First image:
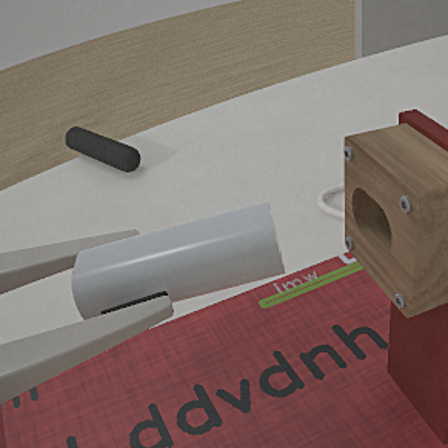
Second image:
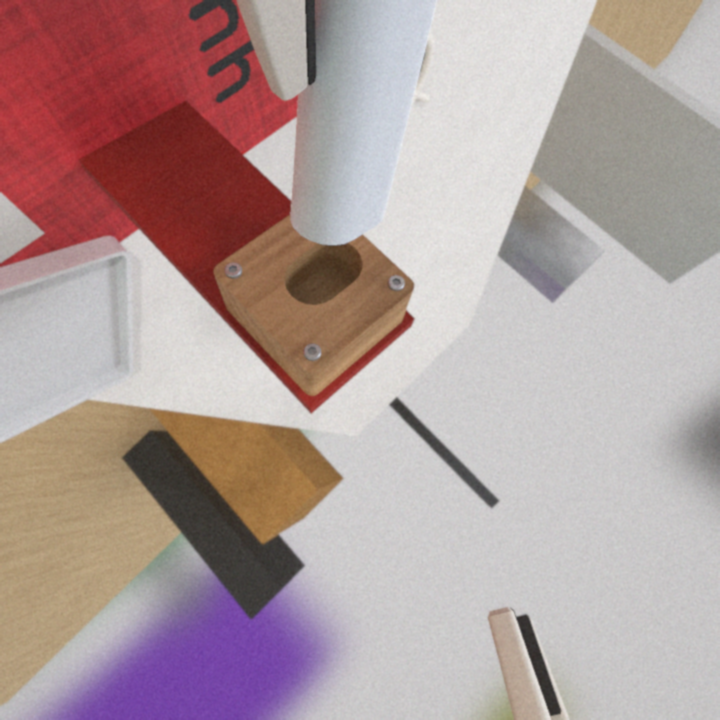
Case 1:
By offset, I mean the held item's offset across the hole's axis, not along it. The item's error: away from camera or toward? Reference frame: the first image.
Toward the camera.

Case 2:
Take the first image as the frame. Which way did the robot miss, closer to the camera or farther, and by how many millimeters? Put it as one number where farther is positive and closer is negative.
-2.8 mm

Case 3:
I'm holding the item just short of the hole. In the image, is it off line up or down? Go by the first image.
up

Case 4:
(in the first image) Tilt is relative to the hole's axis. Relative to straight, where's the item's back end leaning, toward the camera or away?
It's leaning away from the camera.

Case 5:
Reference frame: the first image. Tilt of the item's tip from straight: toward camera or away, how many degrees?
Toward, 16°

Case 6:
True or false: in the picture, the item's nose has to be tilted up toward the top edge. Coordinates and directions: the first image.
True
